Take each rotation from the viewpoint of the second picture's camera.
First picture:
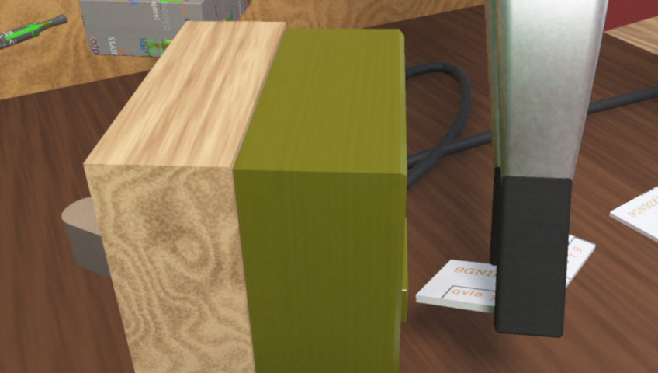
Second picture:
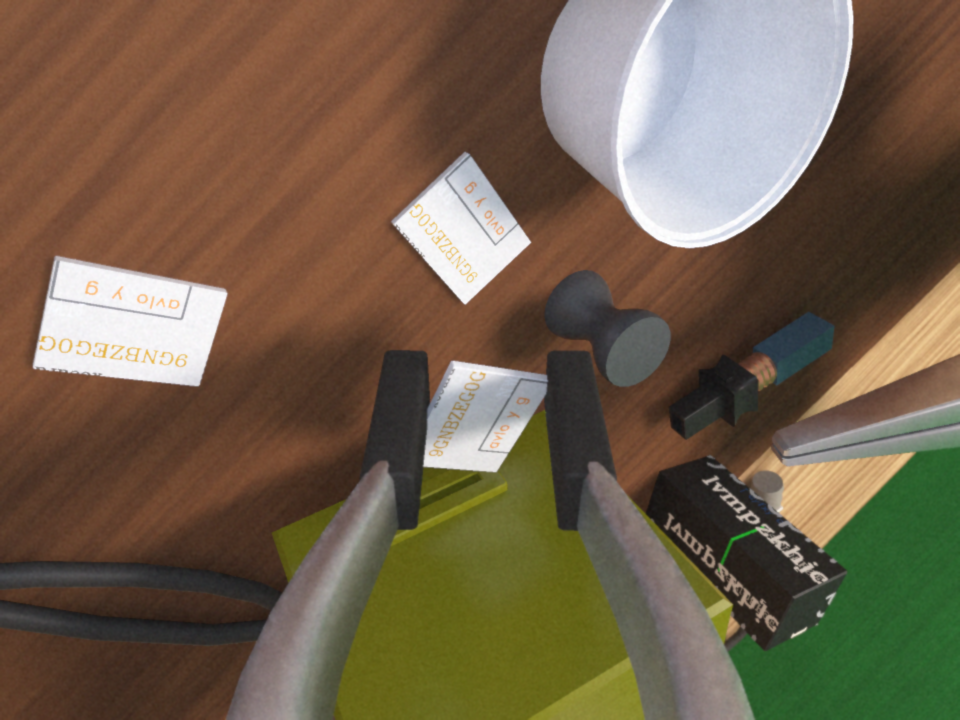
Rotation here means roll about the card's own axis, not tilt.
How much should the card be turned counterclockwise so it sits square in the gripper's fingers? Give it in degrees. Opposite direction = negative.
-14
